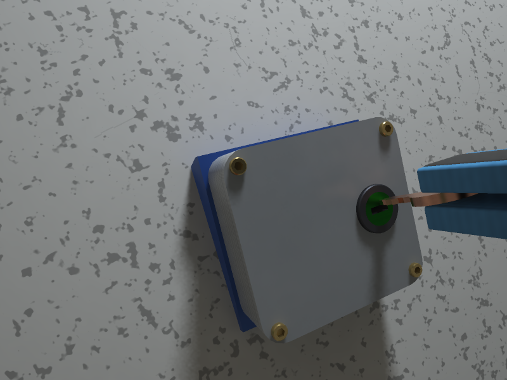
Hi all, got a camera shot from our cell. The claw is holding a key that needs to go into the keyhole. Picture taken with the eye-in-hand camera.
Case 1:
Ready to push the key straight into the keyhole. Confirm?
Not yet. Swing the key's tail end 7° down in the image and 2° away from the camera, pivoting on its tip. Move the key 3 mm down in the image and 1 mm toward the camera. Then guide it straight in.
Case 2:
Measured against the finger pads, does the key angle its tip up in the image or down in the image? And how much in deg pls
Down, 8°
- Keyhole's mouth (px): [379, 208]
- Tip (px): [381, 202]
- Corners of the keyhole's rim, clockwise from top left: [370, 208], [386, 202], [388, 209], [372, 215]
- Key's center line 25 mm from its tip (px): [434, 194]
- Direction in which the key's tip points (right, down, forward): [-0.32, 0.13, 0.94]
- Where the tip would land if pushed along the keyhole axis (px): [381, 202]
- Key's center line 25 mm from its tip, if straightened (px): [436, 204]
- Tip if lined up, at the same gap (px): [380, 208]
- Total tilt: 8°
